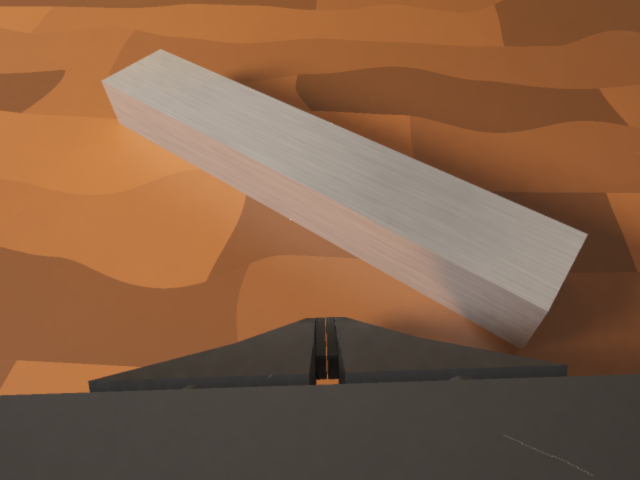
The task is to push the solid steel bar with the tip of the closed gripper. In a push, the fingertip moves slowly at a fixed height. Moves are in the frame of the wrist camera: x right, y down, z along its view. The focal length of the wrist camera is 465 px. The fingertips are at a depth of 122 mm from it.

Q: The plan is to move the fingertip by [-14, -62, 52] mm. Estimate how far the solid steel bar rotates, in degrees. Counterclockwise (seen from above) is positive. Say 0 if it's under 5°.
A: 0
